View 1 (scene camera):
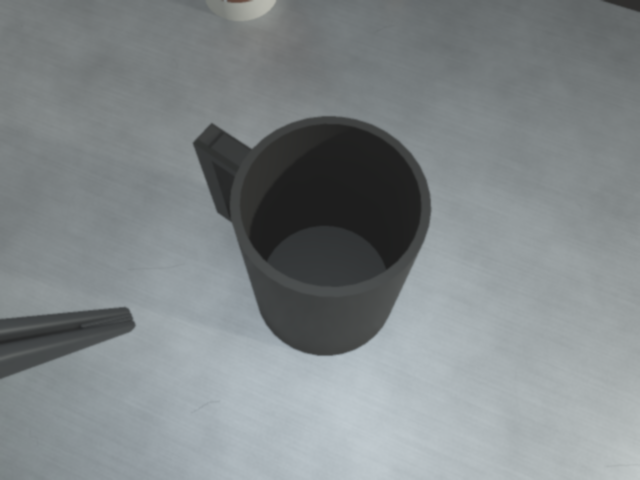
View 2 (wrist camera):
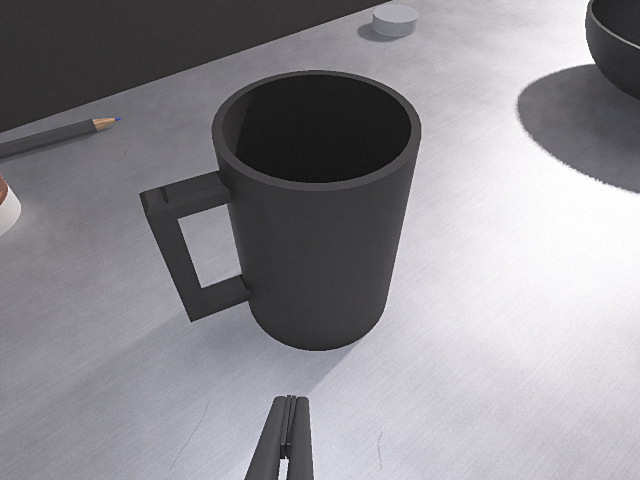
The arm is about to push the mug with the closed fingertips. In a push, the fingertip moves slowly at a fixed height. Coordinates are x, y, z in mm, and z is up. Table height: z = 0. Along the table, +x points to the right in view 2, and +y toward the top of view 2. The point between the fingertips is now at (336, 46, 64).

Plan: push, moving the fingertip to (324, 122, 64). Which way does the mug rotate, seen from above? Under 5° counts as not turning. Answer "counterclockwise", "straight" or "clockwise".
clockwise

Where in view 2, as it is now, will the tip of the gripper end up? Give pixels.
(268, 209)

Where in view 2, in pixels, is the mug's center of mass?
(303, 234)
